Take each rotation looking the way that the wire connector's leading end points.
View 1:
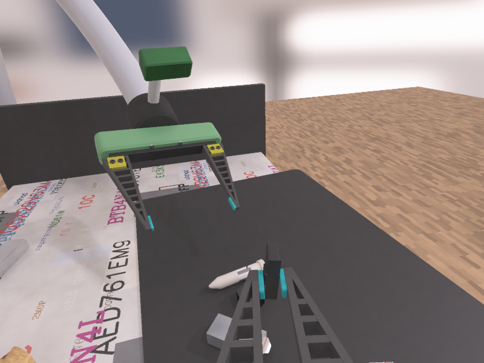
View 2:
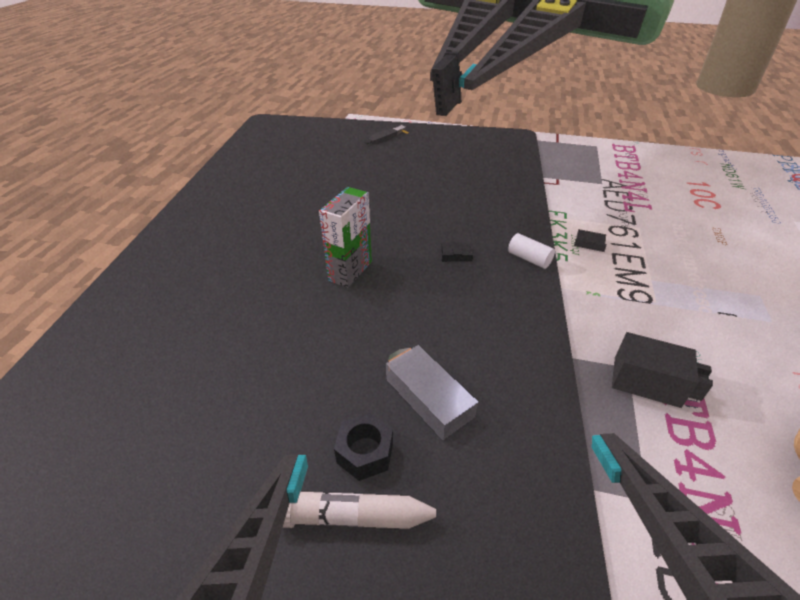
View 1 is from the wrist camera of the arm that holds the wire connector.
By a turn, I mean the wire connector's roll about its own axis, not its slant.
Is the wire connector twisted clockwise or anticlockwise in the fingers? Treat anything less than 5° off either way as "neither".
Clockwise
